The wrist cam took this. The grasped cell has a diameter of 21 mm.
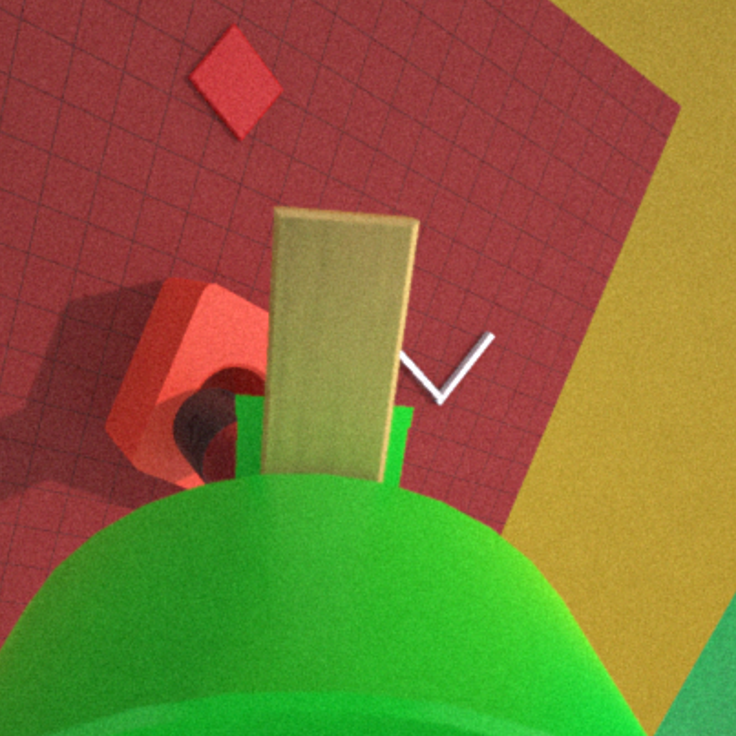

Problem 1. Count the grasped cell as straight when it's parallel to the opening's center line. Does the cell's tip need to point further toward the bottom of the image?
Yes
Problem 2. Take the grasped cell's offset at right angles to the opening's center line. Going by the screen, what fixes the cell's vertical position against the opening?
Bring it higher
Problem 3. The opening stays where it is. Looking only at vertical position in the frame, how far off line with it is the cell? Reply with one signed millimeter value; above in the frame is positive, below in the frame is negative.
-3.0 mm
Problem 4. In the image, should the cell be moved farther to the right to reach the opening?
Yes
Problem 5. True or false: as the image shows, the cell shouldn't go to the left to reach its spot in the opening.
True
